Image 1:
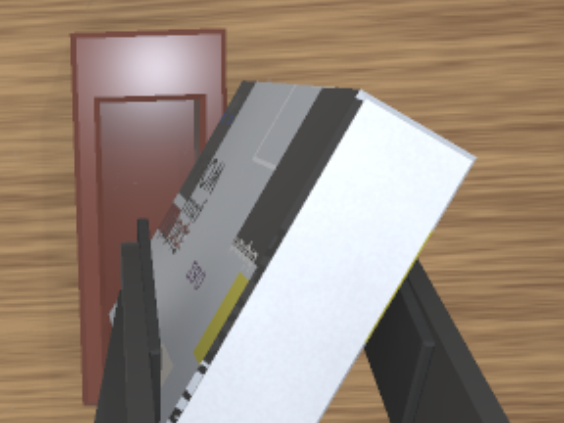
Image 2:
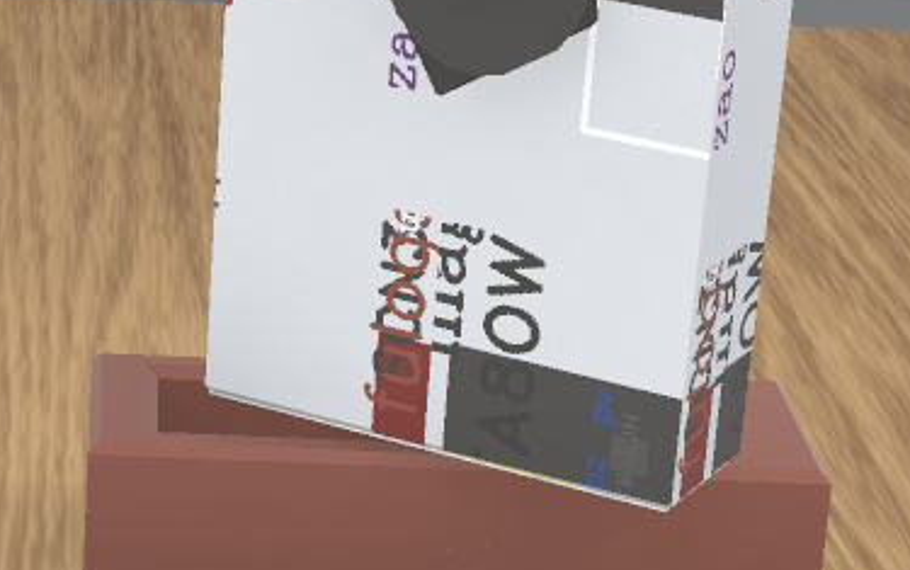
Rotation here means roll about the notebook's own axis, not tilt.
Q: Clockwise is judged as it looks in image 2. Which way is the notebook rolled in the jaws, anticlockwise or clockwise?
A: Clockwise
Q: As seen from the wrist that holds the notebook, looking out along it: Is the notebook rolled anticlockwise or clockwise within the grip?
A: Clockwise
